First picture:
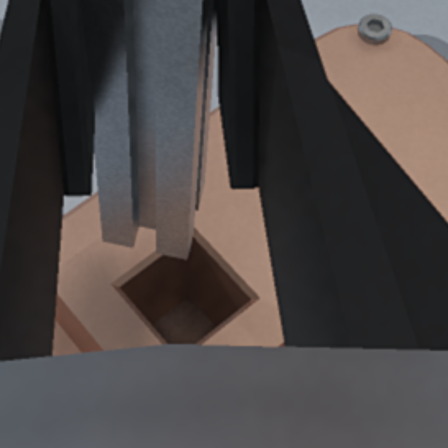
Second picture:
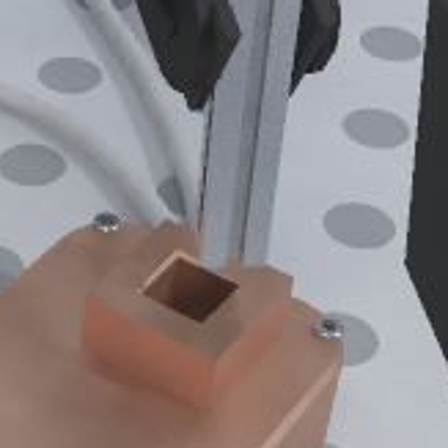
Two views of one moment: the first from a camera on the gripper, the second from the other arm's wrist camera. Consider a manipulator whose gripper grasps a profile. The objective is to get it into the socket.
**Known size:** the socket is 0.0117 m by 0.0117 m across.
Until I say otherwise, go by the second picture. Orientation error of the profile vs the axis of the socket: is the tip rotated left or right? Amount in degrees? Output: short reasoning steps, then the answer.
Tip at (229, 246)
30 mm back along its center line: (247, 87)
If it were straight, that would be at (252, 92)
The difference has a component of 5.5 px left
At about 6.93 px/mm, that's 5.5 / 6.93 = 0.8 mm
Its top leans asin(0.8 / 30) = 2° that way, so its tip points right
Final answer: 2° right
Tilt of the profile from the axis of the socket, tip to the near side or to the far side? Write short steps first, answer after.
Tip at (229, 246)
30 mm back along its center line: (247, 87)
If it were straight, that would be at (252, 92)
The difference has a component of 3.8 px to the far side
At about 3.94 px/mm, that's 3.8 / 3.94 = 1.0 mm
Its top leans asin(1.0 / 30) = 2° that way, so its tip points to the near side
Final answer: near side
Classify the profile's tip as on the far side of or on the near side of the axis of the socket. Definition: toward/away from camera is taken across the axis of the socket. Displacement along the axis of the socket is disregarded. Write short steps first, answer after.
The second picture: tip at (229, 246), socket at (190, 286)
The first picture: tip at (154, 212), socket at (185, 290)
Let g be the gap along the axis, d the offset away from the second picture's camera, and s the offset to the right in the second picture
s ≈ 5.3 mm
In the second picture it looks 7.0 mm out along the axis: 0.74 g + 0.67 d - 0.01 s = 7.0
In the first picture it looks 8.9 mm out along the axis: 0.41 g - 0.84 d + 0.35 s = 8.9
Solving: g = 11.9 mm, d = -2.6 mm
Final answer: near side
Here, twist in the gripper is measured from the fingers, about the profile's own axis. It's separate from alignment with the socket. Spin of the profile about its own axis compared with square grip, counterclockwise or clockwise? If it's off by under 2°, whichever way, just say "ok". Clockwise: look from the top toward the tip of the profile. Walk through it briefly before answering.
Across its tip, its midline runs from (197, 247) to (260, 246)
Square in the fingers, that would run from (199, 252) to (258, 241)
So it's rolled about 15° clockwise
Final answer: clockwise
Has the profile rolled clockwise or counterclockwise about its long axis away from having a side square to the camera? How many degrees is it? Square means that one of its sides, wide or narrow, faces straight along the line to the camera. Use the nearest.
12° counterclockwise
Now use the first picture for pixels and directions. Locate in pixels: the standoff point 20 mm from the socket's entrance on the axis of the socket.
(187, 213)
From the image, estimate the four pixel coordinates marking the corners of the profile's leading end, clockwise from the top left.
(122, 166), (204, 183), (187, 259), (102, 241)
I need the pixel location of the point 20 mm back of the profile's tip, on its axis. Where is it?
(154, 125)
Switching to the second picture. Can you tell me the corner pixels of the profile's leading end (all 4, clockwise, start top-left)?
(193, 227), (256, 226), (265, 266), (201, 267)
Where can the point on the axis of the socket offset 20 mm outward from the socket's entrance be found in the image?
(202, 192)
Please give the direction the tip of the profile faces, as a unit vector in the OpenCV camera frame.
[0.00, 0.77, 0.63]
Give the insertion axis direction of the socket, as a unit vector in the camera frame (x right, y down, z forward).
[-0.02, 0.75, 0.66]
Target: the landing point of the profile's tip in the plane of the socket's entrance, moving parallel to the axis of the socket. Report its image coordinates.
(221, 301)
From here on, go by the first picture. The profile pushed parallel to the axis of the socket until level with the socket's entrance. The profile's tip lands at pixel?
(155, 257)
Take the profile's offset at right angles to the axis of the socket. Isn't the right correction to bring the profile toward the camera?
Yes
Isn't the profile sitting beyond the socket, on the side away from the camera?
Yes
